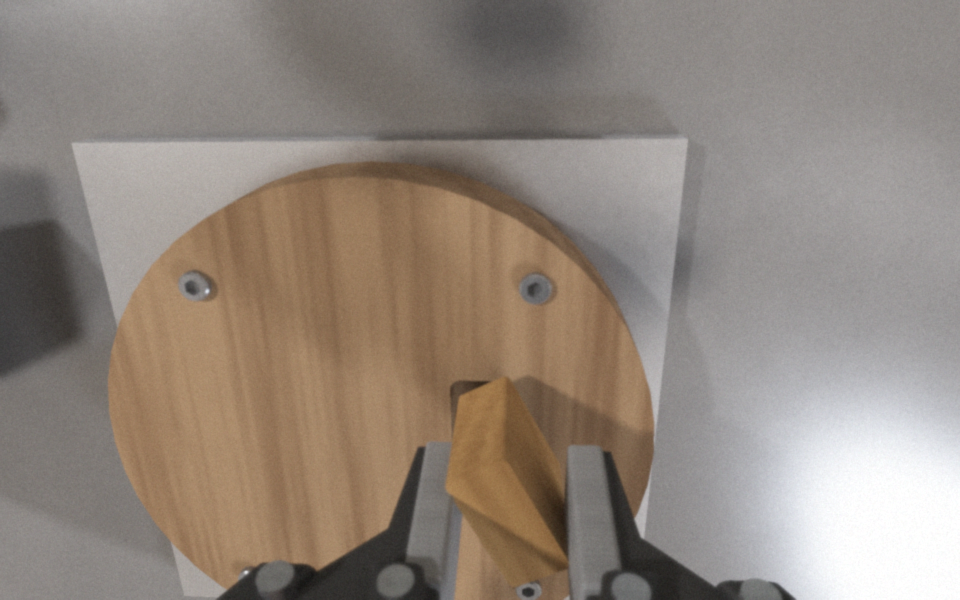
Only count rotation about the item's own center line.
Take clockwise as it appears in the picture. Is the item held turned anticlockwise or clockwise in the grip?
Anticlockwise

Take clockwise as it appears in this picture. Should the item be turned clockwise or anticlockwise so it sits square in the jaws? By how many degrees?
27.5° clockwise

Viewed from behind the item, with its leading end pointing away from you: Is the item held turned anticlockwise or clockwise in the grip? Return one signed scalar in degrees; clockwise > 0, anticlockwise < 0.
-27.5
